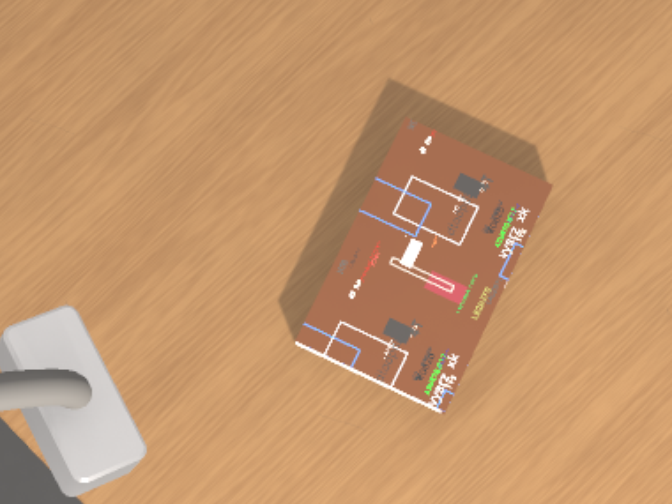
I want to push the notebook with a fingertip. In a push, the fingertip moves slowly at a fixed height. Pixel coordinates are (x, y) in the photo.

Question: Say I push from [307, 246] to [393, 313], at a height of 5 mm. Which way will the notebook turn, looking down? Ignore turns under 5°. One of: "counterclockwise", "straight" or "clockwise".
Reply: counterclockwise
